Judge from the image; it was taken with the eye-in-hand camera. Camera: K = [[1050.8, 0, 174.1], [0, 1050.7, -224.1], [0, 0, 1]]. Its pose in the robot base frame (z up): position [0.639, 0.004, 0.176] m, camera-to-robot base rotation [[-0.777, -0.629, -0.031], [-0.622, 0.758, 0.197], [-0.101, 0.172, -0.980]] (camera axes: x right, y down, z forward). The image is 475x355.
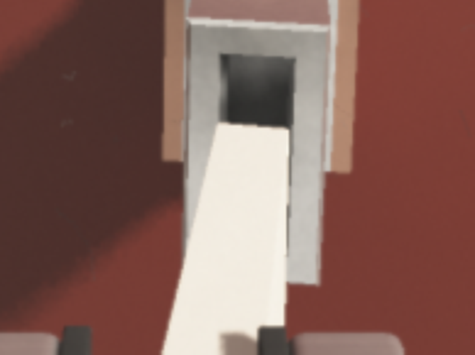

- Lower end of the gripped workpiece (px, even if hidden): [252, 225]
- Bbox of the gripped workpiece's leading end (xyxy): [224, 126, 281, 321]
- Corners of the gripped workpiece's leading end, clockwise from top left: [226, 126], [281, 131], [277, 321], [224, 315]
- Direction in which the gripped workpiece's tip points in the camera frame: [0.16, -0.20, 0.97]
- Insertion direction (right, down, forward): [0.10, -0.17, 0.98]
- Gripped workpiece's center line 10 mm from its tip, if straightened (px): [247, 313]
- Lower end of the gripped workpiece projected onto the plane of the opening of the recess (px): [255, 156]

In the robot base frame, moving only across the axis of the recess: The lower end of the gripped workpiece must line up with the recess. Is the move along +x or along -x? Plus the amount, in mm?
0 mm

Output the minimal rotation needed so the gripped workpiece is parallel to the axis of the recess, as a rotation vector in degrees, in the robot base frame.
[4, -2, 0]

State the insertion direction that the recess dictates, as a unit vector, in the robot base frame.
[0.00, 0.00, -1.00]

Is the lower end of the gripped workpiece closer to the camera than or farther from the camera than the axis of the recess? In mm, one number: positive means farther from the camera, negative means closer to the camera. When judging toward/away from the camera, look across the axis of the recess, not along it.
0

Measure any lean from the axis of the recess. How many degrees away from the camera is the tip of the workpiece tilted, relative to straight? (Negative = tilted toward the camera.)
-2.0°

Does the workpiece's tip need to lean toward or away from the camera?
It needs to lean away from the camera.
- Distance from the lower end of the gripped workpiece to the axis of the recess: 0 mm
